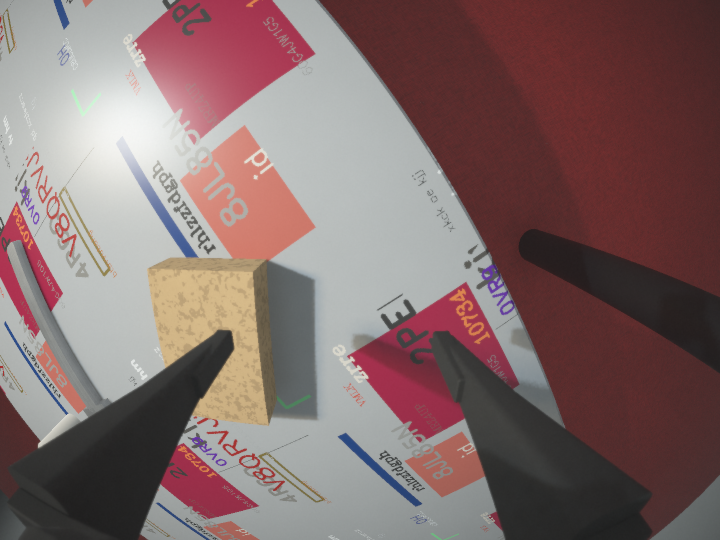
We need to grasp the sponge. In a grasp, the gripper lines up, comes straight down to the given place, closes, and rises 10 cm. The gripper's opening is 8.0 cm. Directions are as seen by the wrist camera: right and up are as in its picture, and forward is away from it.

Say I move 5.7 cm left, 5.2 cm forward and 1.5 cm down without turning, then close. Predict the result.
A finger hits the sponge on the way in.

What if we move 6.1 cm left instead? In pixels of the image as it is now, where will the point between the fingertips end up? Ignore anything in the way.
[191, 336]

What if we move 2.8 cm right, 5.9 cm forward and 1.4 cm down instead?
[389, 343]

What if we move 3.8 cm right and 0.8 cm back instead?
[431, 346]

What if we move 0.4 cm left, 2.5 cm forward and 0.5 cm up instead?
[326, 319]

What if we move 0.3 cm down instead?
[330, 350]

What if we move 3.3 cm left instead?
[250, 340]

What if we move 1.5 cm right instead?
[370, 342]
